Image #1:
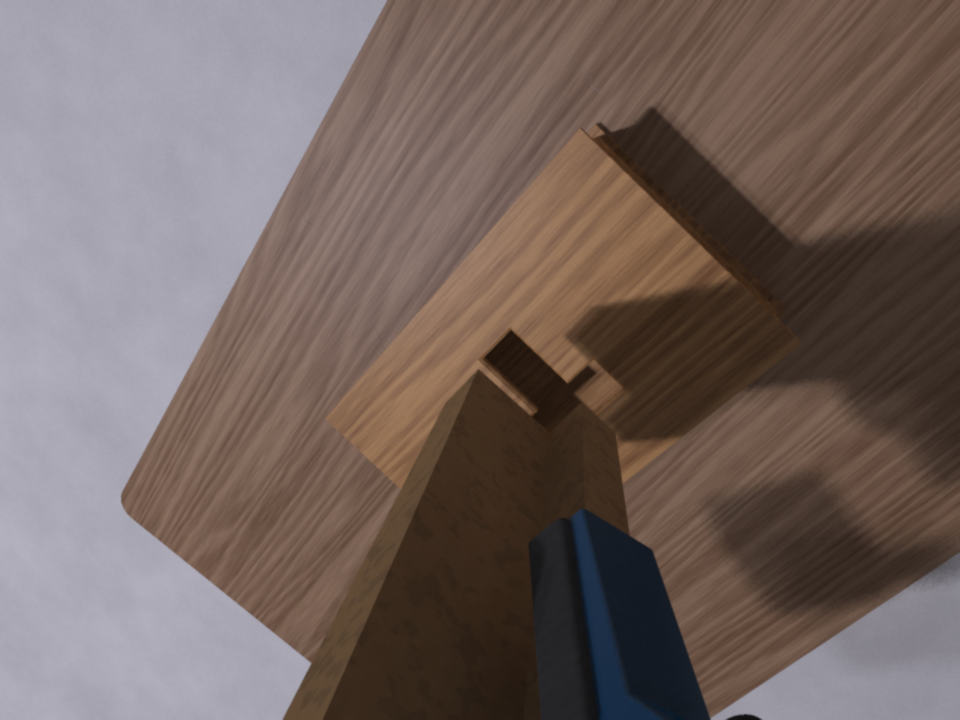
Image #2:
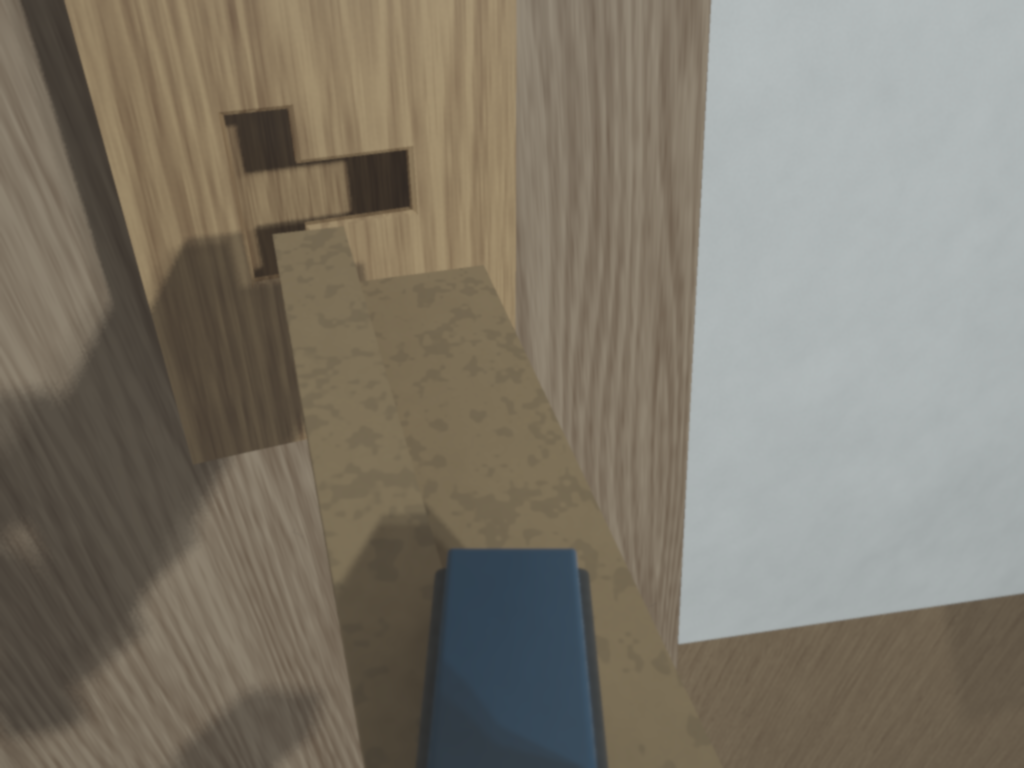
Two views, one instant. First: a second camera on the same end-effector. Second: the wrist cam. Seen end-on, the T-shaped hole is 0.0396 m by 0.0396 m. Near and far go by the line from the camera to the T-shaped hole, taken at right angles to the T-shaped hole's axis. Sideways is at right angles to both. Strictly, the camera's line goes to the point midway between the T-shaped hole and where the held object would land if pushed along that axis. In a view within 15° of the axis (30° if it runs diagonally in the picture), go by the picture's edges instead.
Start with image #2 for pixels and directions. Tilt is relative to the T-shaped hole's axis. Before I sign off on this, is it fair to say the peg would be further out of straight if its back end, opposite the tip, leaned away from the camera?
Yes
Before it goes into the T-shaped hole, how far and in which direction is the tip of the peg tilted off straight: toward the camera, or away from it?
7° toward the camera
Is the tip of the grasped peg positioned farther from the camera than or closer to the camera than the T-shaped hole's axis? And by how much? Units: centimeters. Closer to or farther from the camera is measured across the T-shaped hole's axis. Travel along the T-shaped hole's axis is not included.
farther, 0.62 cm
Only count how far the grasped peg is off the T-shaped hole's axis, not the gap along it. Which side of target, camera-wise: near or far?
Far.
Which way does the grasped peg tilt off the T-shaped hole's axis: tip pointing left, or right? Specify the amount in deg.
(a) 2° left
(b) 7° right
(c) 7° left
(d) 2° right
b
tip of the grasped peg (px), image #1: [513, 432]
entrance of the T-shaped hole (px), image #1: [538, 386]
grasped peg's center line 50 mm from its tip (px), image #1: [493, 528]
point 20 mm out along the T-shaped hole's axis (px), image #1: [525, 410]
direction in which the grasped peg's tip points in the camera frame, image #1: [0.13, -0.29, 0.95]
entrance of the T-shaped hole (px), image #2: [328, 193]
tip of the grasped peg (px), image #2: [387, 306]
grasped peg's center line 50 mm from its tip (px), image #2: [449, 502]
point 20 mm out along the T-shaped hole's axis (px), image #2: [346, 226]
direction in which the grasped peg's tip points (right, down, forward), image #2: [-0.29, -0.66, 0.69]
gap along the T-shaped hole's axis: 4.67 cm
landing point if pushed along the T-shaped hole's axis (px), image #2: [339, 216]
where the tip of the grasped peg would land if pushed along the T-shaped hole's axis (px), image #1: [547, 371]
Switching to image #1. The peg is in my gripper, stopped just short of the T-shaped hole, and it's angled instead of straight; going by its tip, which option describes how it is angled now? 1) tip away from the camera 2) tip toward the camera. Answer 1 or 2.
1
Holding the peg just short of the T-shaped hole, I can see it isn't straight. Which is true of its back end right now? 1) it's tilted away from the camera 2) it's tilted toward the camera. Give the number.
2
